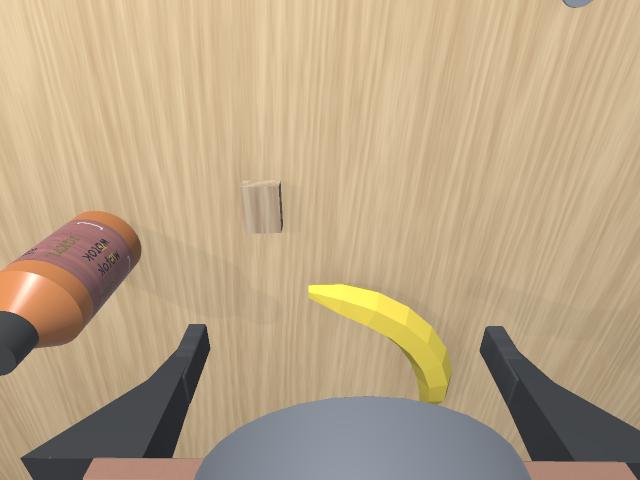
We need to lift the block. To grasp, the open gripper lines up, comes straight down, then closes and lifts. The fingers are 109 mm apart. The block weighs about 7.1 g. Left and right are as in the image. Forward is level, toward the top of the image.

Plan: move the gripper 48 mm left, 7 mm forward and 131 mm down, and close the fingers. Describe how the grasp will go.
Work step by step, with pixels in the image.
Open fingertips: (188, 198) and (344, 199)
Their height above the table: 6 mm
Way in: clear.
The fingers overlap it by 7 mm from their tips.
Width at the pads: 25 mm
Once gripped, the pads press on it head-on.
Weight: about 7.1 g
Center of mass: (262, 207), 6 mm horizontally from the middle of where it's gripped
The pads can hold that.
Answer: It's held firmly, and lifts cleanly.
